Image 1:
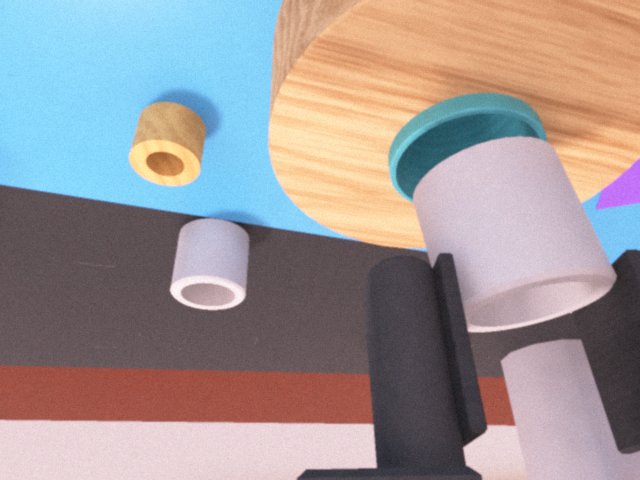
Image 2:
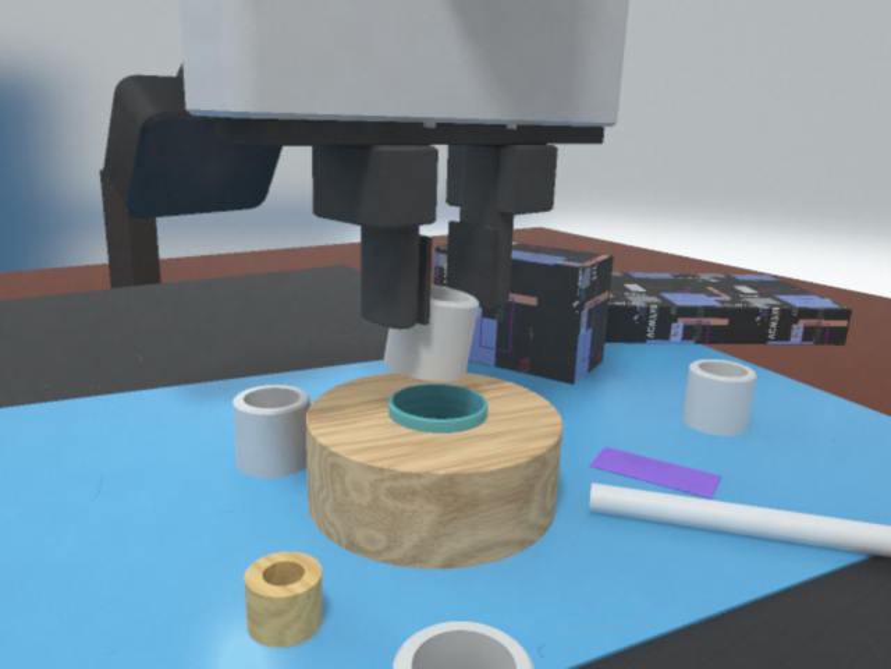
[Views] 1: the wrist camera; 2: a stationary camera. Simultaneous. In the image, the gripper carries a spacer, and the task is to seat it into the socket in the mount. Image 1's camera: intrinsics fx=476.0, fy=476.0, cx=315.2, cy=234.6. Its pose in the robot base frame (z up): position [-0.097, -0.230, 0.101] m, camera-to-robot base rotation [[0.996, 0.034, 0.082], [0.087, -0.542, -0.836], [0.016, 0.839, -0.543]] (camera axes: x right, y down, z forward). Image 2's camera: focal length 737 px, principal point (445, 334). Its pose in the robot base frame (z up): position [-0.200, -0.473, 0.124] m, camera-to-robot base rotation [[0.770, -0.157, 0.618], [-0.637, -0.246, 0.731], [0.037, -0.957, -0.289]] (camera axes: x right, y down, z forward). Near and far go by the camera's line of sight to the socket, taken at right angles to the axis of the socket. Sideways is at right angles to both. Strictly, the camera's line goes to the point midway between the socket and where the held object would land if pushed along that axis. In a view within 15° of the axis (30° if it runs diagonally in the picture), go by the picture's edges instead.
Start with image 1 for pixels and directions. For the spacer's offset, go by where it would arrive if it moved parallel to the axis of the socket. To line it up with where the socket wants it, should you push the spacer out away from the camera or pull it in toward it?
Push out

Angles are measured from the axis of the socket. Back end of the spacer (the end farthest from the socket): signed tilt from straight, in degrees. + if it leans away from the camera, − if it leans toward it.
7°

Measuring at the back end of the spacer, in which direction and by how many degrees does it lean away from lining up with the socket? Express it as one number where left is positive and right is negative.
-5°

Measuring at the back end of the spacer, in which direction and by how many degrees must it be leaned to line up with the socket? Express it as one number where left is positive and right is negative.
+5°
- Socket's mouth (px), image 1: (466, 166)
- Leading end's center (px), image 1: (482, 183)
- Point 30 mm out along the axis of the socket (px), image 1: (498, 295)
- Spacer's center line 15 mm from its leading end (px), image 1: (509, 254)
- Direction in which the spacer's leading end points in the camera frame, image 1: [-0.14, -0.87, 0.47]
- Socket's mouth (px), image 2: (438, 400)
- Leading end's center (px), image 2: (424, 366)
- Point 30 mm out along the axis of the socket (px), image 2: (441, 311)
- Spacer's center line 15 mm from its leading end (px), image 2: (432, 322)
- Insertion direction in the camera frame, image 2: [-0.04, 0.96, 0.29]
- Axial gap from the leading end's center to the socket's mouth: 10.0 mm
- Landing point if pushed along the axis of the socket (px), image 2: (423, 395)
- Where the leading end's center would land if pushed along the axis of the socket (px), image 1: (472, 145)

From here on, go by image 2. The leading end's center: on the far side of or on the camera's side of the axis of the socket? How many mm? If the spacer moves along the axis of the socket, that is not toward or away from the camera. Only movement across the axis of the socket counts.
4.3 mm to the far side

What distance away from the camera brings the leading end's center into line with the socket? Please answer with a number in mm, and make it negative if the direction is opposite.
-4.3
